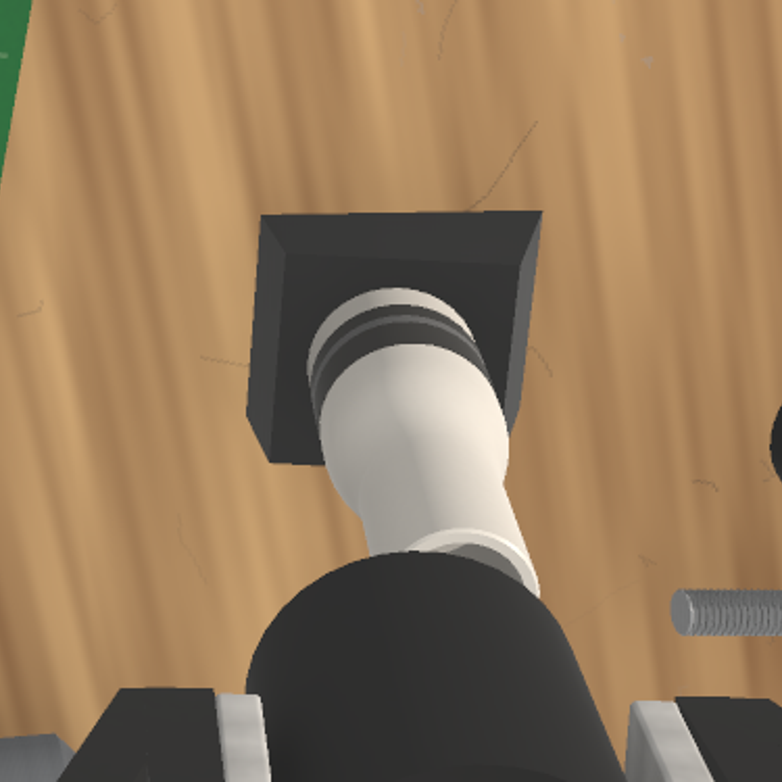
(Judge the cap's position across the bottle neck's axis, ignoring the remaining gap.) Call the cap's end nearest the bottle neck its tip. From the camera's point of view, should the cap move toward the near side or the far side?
Toward the far side.

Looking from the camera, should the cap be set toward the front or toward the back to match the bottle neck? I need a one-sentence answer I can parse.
It should be set toward the back.

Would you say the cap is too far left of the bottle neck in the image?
Yes

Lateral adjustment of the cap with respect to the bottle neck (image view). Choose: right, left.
Right
